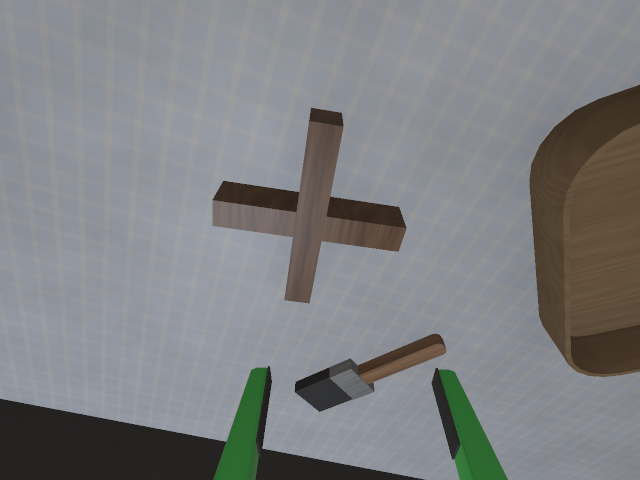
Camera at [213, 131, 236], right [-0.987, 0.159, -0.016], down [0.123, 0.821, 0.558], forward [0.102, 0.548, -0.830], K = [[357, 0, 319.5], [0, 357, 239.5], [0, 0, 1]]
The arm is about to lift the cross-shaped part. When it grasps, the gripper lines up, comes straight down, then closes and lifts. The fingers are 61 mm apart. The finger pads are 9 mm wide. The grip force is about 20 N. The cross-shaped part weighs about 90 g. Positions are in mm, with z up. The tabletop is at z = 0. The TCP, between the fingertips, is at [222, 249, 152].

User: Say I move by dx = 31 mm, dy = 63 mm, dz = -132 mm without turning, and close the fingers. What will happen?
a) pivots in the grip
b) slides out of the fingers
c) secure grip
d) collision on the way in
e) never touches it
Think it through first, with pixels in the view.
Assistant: Open fingertips: [273, 281] and [351, 281]
Their height above the table: 21 mm
Way in: clear.
The fingers overlap it by 9 mm from their tips.
Width at the pads: 20 mm
Once gripped, the pads press on it head-on.
Weight: about 90 g
Center of mass: [310, 216], 57 mm horizontally from the middle of where it's gripped
The pads can hold that.
Answer: c

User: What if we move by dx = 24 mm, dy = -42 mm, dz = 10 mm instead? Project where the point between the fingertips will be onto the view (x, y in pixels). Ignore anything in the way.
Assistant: [256, 323]

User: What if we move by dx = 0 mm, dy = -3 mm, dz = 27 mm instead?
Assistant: [355, 444]

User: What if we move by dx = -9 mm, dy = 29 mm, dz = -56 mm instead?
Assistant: [367, 316]
